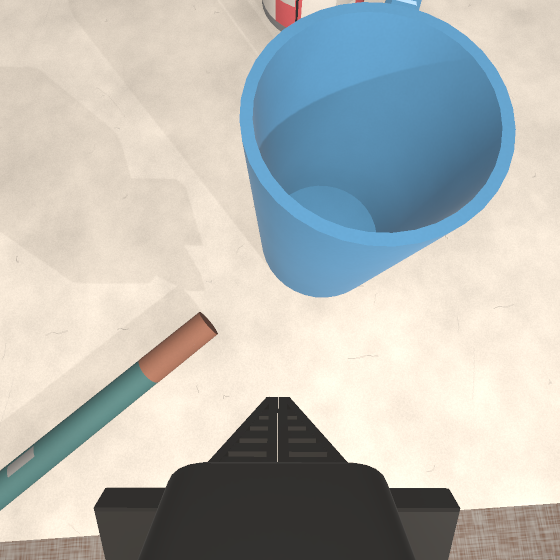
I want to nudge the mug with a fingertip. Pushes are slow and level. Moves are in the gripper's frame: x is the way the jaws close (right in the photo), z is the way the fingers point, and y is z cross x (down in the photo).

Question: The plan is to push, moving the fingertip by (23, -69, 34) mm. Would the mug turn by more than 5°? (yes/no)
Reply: no
